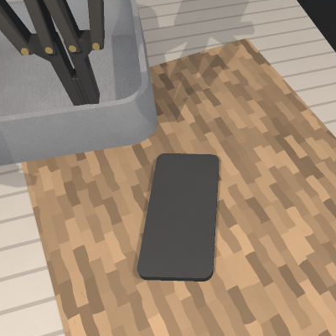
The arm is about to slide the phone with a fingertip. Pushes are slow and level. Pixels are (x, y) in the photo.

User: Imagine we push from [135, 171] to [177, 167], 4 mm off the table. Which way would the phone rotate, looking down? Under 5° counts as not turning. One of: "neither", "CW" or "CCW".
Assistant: CW

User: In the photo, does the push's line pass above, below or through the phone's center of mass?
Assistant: Above it
